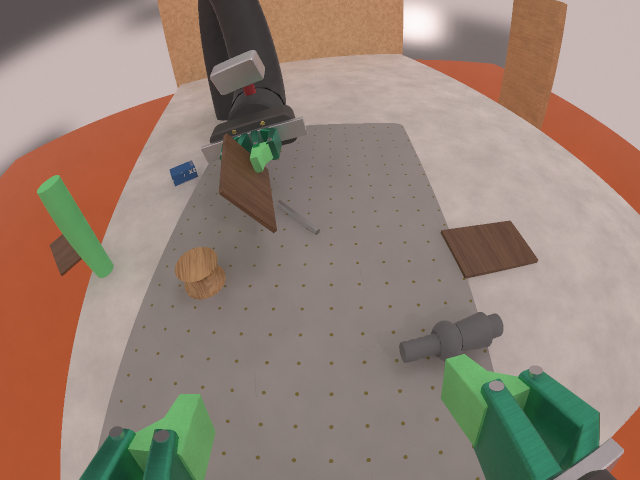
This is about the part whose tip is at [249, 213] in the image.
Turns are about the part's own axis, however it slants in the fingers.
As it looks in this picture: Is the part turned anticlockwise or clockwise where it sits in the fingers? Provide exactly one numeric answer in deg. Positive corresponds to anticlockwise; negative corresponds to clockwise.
22.8

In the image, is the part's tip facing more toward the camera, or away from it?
Toward

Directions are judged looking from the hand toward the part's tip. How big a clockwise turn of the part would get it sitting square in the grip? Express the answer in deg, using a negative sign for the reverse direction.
-22.8
